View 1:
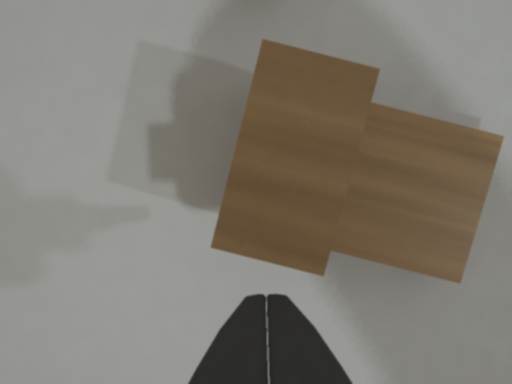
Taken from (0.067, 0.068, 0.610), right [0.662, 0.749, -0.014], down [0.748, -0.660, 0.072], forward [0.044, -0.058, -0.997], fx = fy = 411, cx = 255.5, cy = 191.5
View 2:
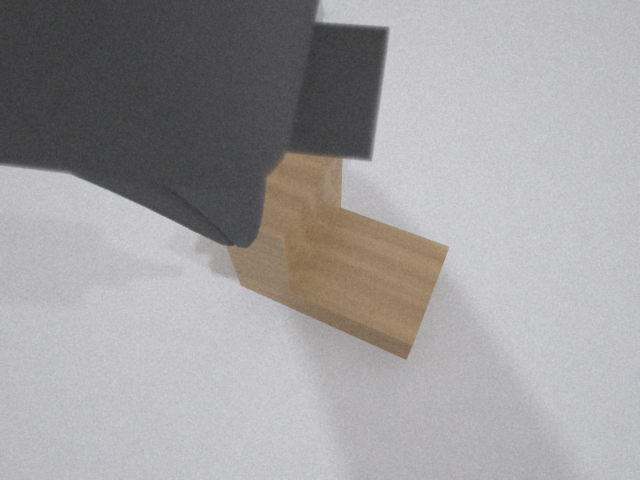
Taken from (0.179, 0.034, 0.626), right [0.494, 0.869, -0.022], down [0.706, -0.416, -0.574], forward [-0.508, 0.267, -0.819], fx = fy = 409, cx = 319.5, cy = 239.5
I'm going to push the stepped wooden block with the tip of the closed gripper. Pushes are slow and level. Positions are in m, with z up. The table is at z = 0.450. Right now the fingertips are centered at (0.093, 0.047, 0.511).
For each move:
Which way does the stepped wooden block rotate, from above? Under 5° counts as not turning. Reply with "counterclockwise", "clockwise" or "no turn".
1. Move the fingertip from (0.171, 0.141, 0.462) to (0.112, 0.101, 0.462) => no turn
